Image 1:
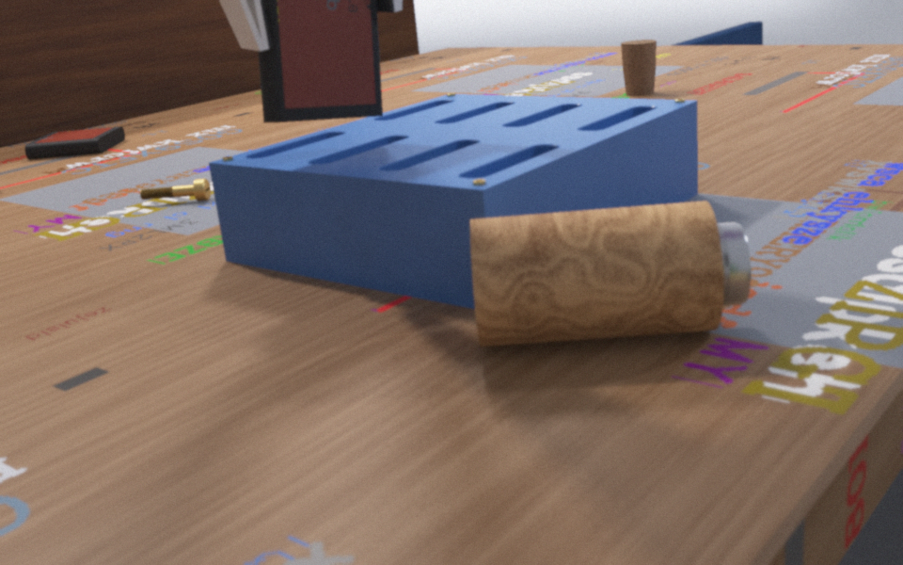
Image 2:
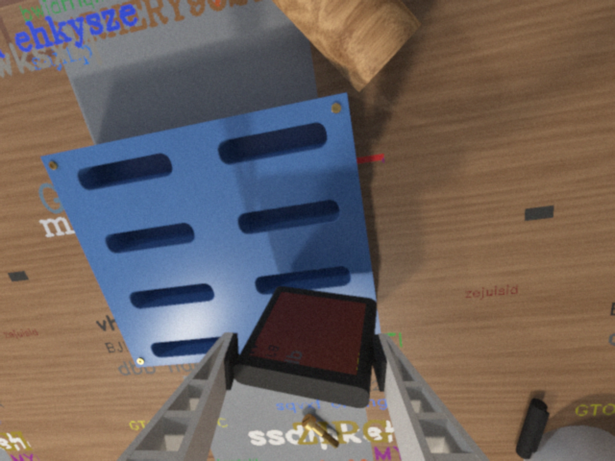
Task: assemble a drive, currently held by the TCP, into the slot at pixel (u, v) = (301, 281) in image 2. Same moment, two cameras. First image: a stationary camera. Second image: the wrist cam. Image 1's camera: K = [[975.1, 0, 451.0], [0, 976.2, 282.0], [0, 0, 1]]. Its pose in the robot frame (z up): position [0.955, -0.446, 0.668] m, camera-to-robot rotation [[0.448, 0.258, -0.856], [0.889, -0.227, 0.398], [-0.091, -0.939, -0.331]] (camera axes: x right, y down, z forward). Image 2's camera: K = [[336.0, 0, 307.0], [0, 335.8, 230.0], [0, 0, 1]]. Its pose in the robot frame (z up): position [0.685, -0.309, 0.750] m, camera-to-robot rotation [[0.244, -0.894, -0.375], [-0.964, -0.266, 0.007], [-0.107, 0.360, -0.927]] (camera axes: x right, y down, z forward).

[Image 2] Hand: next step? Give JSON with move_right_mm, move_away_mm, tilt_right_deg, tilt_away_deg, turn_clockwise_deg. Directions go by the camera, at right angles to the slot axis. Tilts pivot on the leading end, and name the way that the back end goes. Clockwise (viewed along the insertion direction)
{"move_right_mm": -13.2, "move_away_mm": -0.3, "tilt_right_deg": 7, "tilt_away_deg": -5, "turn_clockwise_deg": -11}
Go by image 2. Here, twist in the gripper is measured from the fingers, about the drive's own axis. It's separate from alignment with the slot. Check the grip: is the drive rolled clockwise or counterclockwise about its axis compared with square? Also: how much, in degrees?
1 degree counterclockwise
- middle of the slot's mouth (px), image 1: (360, 148)
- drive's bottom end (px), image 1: (325, 119)
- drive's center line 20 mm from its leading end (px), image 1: (321, 66)
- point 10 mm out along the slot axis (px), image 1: (357, 123)
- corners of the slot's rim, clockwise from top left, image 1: (303, 162), (392, 134), (413, 136), (323, 164)
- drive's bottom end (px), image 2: (324, 300)
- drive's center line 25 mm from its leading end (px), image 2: (313, 335)
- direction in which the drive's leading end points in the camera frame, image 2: [0.23, -0.42, 0.88]
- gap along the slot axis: 14.1 mm
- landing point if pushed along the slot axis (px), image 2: (326, 285)
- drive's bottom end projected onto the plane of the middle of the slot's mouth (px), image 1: (330, 155)
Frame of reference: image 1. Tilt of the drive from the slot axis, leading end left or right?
left
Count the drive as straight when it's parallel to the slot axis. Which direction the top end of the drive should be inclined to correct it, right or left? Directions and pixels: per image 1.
It should be inclined to the left.
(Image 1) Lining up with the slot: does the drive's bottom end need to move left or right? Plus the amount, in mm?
12.1 mm right
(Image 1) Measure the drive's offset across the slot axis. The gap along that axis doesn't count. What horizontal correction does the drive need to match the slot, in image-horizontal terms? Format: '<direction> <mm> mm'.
right 12.1 mm
